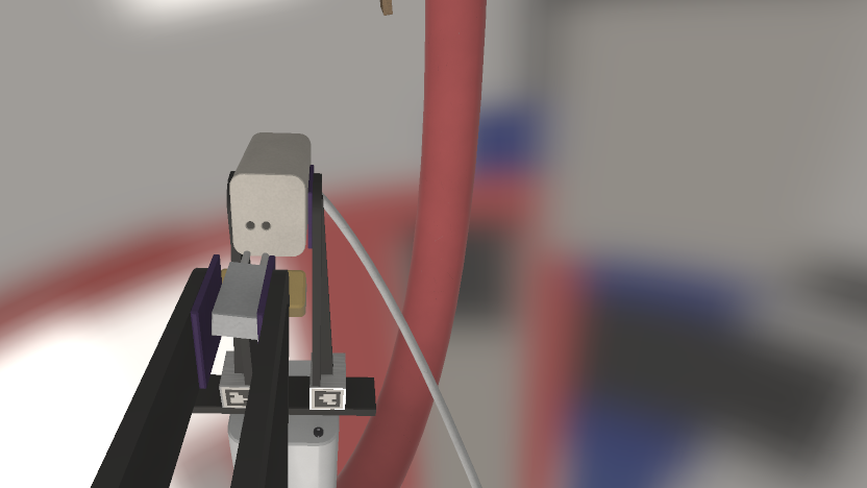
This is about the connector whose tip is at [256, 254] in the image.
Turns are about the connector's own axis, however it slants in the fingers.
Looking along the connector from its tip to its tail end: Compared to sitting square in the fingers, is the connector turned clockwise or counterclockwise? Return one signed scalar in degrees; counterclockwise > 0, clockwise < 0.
6
